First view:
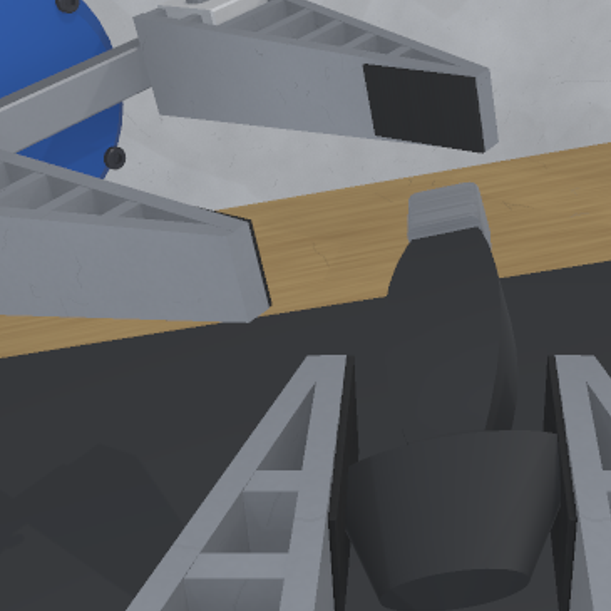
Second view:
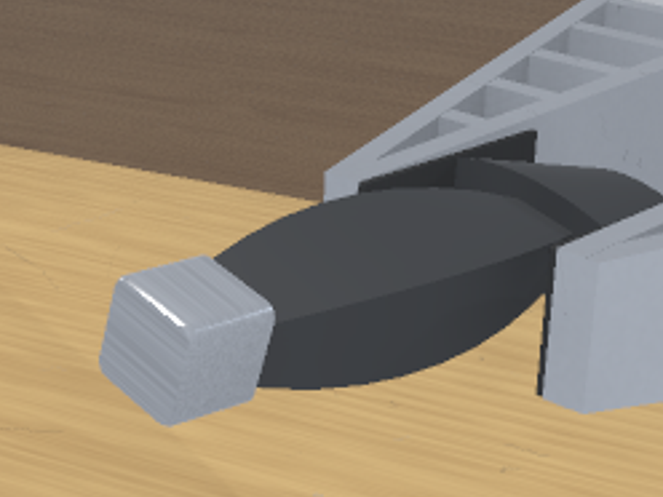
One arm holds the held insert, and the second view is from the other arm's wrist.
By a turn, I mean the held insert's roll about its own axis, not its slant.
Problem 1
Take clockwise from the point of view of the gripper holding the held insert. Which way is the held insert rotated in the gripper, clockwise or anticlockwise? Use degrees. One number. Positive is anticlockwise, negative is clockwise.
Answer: +14
